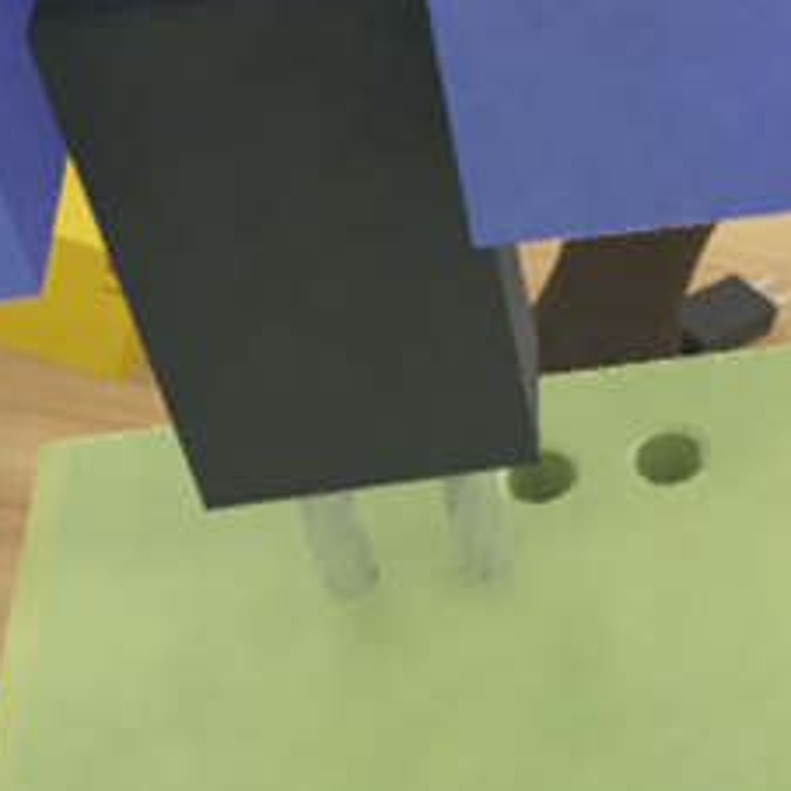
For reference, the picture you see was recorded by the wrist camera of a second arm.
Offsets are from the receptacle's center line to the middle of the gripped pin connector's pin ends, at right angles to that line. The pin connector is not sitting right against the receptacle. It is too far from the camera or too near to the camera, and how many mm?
Too near to the camera, by 3.2 mm.
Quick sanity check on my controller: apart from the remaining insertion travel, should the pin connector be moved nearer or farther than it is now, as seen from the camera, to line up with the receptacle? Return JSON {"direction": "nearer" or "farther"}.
{"direction": "farther"}
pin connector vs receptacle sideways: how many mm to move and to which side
7.6 mm, right
